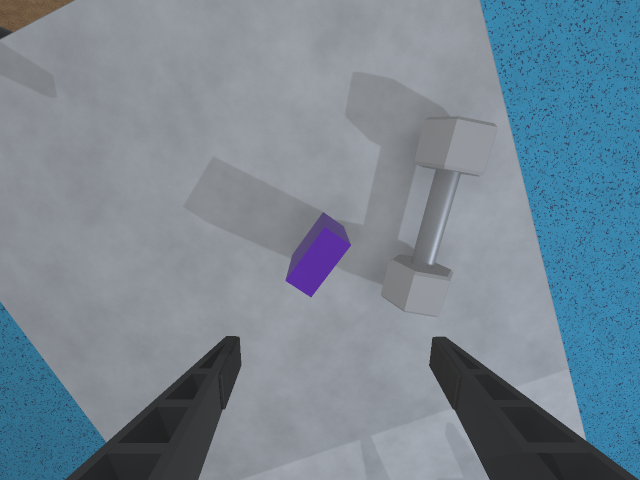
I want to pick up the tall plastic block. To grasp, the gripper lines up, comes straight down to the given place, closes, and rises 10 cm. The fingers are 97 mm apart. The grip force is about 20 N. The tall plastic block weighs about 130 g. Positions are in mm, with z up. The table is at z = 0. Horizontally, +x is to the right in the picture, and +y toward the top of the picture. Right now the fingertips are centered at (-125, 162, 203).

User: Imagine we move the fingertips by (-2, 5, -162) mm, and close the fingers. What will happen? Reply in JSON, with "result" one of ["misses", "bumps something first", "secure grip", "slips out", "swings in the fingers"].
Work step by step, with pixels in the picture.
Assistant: Open fingertips: (277, 250) and (372, 251)
Their height above the table: 41 mm
Way in: clear.
The fingers overlap it by 39 mm from their tips.
Width at the pads: 41 mm
Once gripped, the pads press on it head-on.
Weight: about 130 g
Center of mass: (317, 250), 0 mm horizontally from the middle of where it's gripped
The pads can hold that.
Answer: {"result": "secure grip"}

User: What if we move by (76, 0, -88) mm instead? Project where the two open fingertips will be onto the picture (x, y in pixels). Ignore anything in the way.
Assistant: (364, 282) and (485, 283)

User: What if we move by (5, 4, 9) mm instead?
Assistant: (245, 354) and (447, 355)
